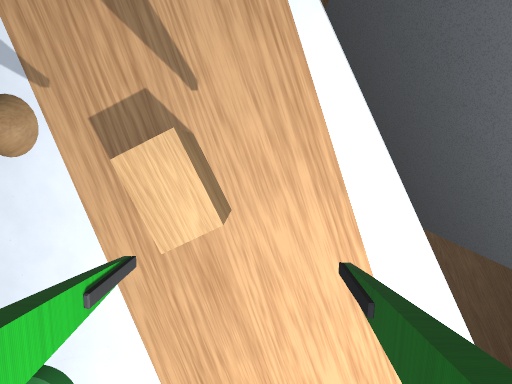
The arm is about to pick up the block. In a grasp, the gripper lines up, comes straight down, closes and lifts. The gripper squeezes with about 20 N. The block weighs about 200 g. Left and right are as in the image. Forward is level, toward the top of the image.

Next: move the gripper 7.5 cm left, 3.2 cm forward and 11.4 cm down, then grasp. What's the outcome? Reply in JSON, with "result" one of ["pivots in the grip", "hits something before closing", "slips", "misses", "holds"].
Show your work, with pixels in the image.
Open fingertips: (108, 174) and (215, 177)
Their height above the table: 5.3 cm
Way in: clear.
The fingers overlap it by 1.1 cm from their tips.
Width at the pads: 6.9 cm
Once gripped, the pads press on it about 25° from head-on.
Weight: about 200 g
Center of mass: (178, 188), 1.5 cm horizontally from the middle of where it's gripped
The pads can hold that.
Answer: {"result": "holds"}

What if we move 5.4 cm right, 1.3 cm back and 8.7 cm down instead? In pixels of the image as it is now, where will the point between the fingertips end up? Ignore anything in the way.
(316, 236)

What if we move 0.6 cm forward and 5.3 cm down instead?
(244, 223)
